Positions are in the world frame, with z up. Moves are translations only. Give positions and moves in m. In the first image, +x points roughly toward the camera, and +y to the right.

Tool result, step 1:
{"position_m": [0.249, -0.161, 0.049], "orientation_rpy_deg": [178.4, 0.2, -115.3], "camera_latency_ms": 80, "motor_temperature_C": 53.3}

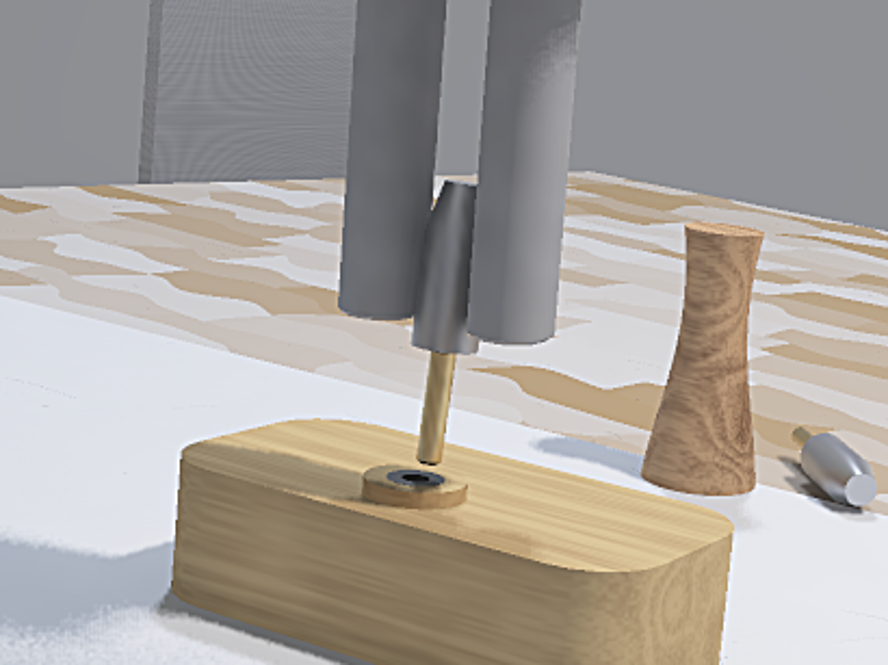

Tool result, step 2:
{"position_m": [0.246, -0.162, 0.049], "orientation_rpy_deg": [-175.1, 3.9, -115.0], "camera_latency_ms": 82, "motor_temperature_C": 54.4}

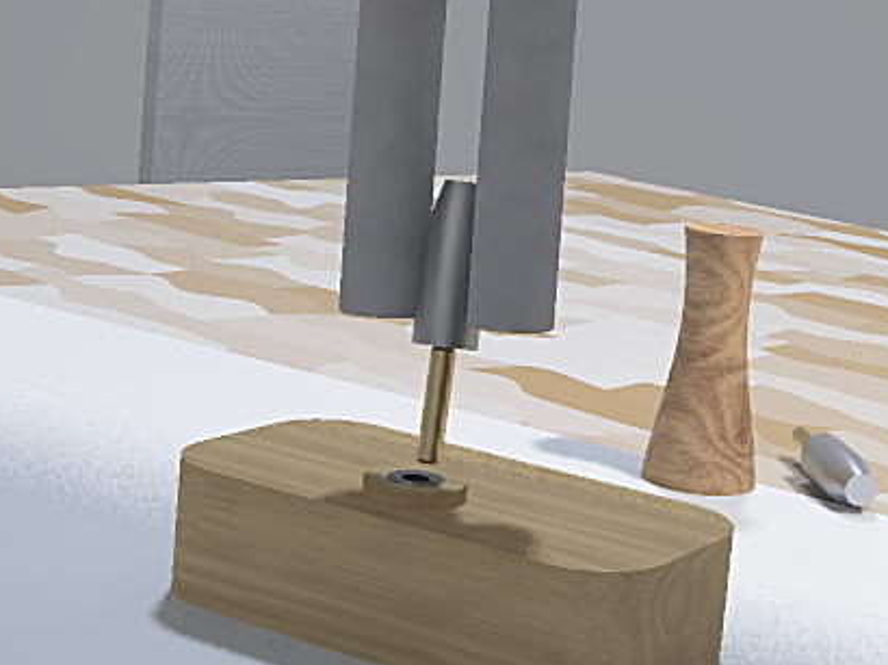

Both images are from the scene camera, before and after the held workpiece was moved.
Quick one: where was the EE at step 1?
[0.249, -0.161, 0.049]
